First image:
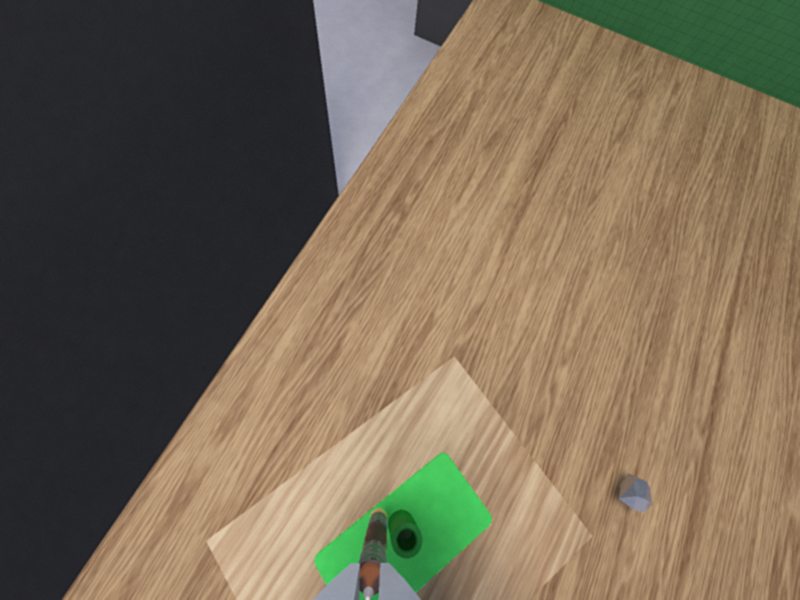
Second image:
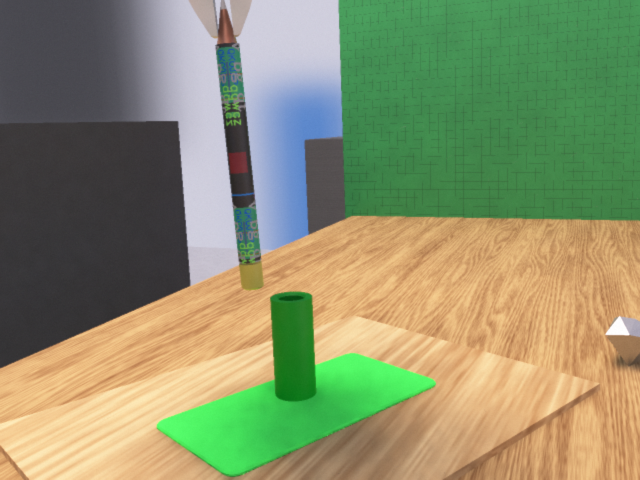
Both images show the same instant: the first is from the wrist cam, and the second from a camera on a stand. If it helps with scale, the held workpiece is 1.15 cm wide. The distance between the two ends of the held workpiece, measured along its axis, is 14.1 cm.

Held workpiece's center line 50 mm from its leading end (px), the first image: x=376, y=534
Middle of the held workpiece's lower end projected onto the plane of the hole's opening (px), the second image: x=253, y=292
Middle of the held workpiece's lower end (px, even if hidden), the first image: x=378, y=517
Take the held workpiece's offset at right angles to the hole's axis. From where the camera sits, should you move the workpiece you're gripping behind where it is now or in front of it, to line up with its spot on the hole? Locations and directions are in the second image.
In front
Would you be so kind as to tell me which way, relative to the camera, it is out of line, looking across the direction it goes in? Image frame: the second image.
Away from the camera
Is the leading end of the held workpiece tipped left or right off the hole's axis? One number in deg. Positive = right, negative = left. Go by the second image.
3
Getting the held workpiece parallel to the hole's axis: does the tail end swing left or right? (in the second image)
Right
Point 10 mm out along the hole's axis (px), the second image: x=290, y=277
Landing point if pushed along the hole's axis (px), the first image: x=378, y=516
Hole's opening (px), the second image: x=291, y=296
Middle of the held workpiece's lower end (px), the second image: x=252, y=287
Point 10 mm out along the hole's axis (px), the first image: x=408, y=544
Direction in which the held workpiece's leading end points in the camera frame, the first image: [-0.03, 0.34, 0.94]
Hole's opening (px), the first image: x=406, y=540
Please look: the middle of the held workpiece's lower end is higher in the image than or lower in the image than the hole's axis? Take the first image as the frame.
Higher
